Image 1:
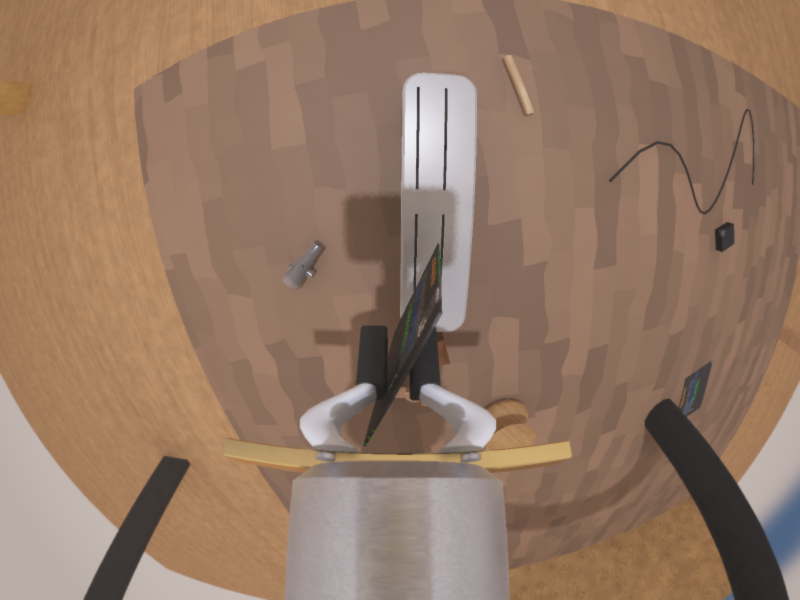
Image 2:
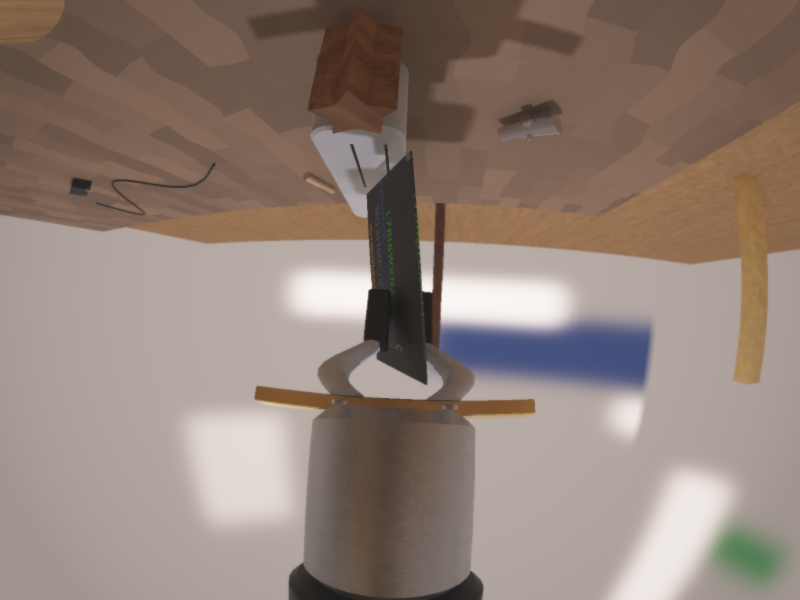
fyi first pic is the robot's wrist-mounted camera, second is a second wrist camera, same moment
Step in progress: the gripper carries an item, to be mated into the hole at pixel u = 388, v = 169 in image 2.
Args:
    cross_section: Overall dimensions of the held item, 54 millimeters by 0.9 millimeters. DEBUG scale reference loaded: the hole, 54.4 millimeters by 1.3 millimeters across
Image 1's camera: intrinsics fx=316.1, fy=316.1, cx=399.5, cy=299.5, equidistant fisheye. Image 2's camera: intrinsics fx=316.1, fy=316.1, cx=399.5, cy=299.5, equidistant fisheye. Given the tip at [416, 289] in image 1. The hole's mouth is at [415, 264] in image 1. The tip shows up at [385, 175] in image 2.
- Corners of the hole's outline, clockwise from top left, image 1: [415, 215], [417, 215], [415, 309], [412, 309]
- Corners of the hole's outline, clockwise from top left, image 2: [384, 145], [387, 145], [390, 187], [388, 187]
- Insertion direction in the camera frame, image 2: [0.05, -1.00, -0.02]

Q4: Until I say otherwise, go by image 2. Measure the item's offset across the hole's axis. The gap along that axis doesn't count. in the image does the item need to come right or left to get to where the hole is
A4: right
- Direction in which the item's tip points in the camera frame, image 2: [-0.06, -1.00, -0.03]

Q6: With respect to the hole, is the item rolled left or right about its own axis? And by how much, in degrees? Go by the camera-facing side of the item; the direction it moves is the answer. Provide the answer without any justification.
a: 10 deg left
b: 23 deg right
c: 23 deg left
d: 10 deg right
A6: b

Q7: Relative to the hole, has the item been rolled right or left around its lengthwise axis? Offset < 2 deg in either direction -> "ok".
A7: Right
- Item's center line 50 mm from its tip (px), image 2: [392, 287]

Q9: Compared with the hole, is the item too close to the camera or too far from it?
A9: Too close

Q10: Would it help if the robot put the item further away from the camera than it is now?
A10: Yes
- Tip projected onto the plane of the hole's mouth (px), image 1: [415, 284]
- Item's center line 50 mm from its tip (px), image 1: [407, 333]
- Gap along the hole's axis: 8 mm

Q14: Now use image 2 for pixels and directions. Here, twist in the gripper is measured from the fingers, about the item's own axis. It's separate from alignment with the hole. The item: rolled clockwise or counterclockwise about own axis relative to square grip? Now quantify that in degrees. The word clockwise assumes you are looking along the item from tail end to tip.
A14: Clockwise, 23 deg

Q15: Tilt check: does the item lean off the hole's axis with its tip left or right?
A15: Left

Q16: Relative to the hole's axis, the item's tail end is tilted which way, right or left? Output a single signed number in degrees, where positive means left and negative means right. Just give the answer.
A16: -6
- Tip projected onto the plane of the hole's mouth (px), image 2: [386, 160]
